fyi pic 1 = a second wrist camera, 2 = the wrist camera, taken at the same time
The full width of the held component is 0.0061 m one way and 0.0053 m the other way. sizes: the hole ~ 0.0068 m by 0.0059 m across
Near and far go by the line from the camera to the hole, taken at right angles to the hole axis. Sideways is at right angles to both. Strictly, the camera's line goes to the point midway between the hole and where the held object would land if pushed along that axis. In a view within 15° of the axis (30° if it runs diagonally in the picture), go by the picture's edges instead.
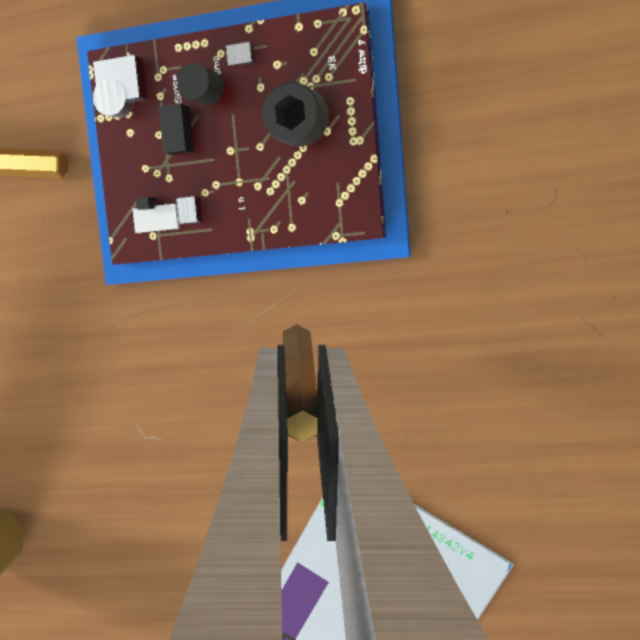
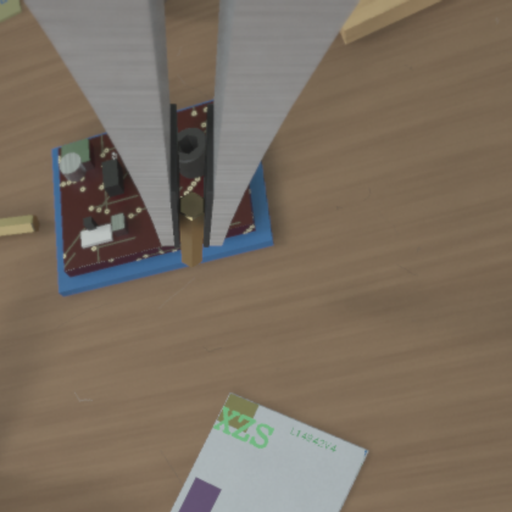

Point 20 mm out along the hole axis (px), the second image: (165, 96)
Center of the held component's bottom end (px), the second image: (191, 256)
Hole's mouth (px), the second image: (187, 144)
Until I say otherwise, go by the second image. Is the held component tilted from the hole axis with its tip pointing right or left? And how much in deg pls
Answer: Left, 9°
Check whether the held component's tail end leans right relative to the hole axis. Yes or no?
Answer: Yes
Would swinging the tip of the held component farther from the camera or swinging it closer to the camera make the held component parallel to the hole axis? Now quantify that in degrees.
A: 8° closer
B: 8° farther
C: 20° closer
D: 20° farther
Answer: C
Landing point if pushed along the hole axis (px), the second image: (202, 274)
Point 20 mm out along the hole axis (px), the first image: (258, 99)
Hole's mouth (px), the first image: (289, 112)
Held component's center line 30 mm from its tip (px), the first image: (300, 403)
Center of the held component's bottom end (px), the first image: (296, 338)
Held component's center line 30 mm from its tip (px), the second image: (191, 218)
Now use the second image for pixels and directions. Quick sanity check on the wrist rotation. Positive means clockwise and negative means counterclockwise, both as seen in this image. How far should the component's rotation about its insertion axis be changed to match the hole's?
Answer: -8°
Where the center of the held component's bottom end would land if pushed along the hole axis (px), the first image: (310, 332)
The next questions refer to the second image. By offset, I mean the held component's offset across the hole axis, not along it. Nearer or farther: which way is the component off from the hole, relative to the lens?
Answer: Nearer
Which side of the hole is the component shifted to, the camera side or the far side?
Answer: The camera side, 41 mm.
